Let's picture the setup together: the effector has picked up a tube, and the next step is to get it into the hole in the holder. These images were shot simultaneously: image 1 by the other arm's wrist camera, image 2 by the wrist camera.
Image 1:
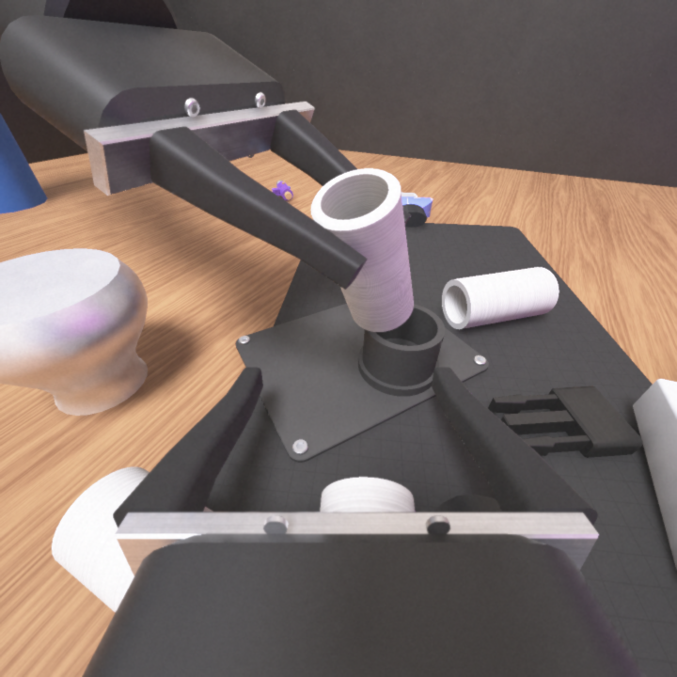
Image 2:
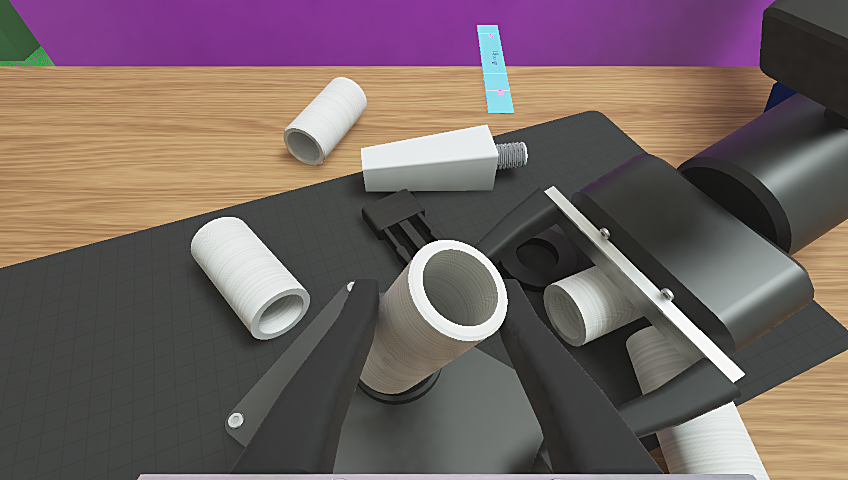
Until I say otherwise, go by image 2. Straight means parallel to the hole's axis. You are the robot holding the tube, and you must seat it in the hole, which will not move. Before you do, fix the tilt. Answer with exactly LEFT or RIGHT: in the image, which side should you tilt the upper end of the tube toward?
LEFT
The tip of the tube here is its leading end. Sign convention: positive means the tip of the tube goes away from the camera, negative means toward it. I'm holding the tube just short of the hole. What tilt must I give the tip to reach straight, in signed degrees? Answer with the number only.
-10
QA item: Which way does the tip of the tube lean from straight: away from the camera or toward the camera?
The tip leans 10° away from the camera.
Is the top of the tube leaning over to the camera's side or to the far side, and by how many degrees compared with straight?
To the camera's side, 10 degrees.
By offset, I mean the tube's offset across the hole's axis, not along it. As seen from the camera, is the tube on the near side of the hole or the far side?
near
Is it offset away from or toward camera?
Toward
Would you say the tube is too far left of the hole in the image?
Yes
